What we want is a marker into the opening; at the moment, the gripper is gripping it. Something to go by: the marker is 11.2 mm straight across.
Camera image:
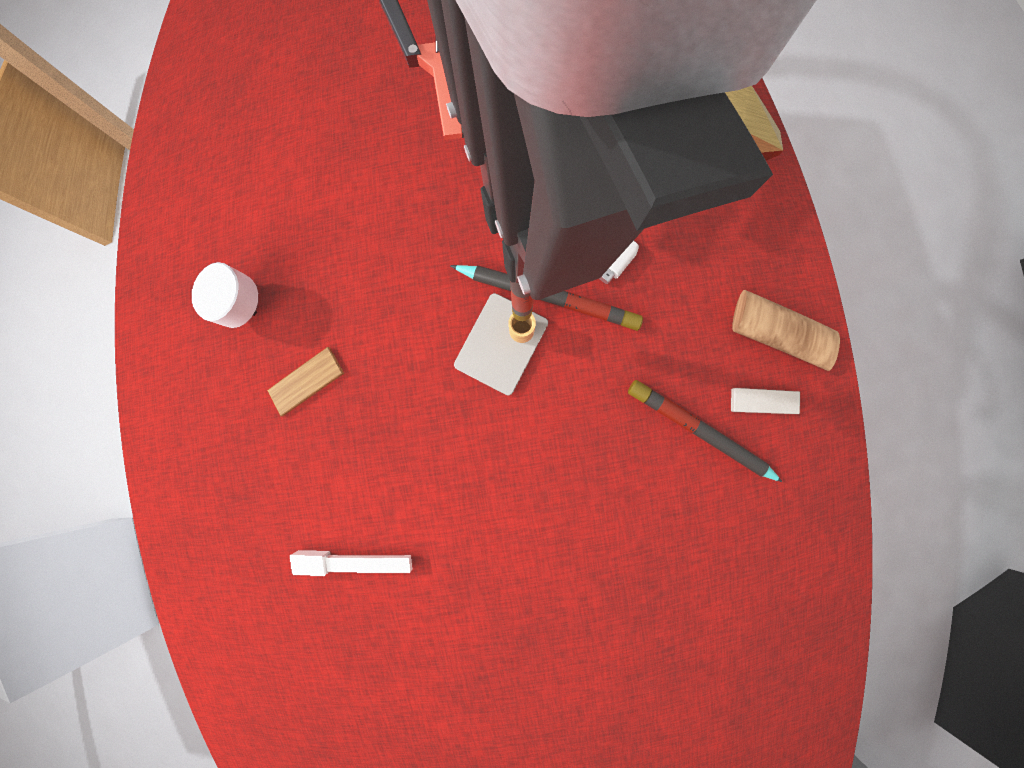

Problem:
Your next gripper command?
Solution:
It's lined up and straight, so slide it straight in.
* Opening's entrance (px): (521, 323)
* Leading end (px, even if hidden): (522, 311)
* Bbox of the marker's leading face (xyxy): [514, 304, 530, 319]
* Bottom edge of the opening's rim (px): (522, 333)
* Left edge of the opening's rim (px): (511, 323)
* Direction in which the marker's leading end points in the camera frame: [0.01, 0.07, 1.00]
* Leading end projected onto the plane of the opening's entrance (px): (521, 322)
